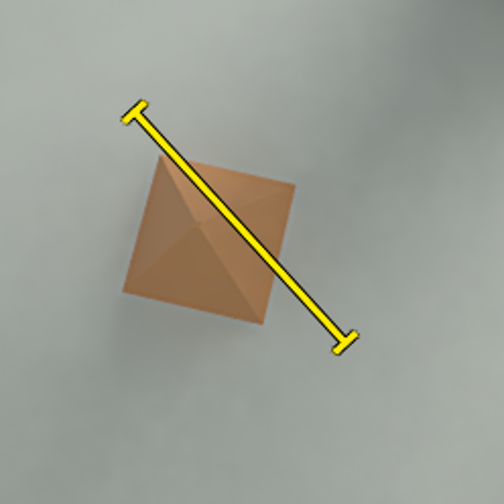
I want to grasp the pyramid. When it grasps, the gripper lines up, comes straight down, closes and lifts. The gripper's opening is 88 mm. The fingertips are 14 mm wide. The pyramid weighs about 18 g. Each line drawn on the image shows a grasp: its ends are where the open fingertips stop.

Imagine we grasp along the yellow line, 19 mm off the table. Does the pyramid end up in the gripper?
No.
